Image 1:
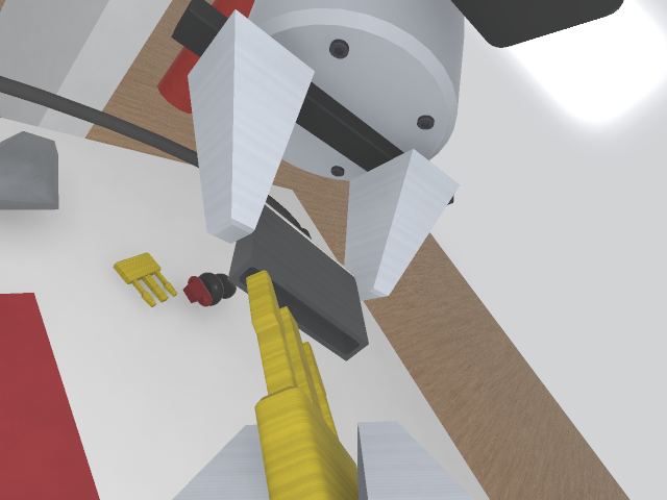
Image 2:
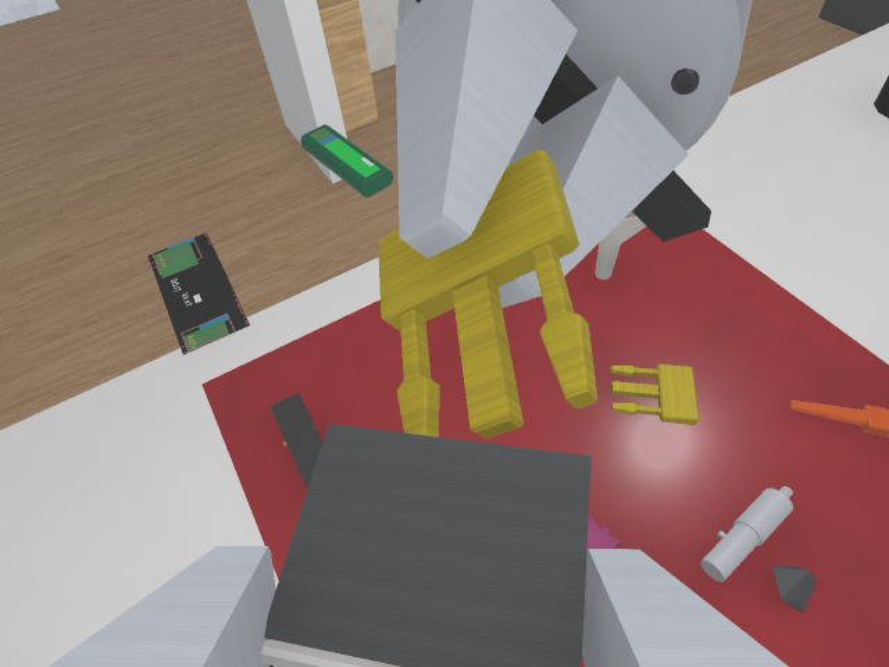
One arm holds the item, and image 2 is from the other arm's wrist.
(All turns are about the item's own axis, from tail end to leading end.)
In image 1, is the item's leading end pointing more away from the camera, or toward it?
away
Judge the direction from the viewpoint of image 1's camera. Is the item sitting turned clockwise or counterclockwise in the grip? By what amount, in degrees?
counterclockwise, 15 degrees
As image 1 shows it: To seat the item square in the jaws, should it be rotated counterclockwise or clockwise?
clockwise
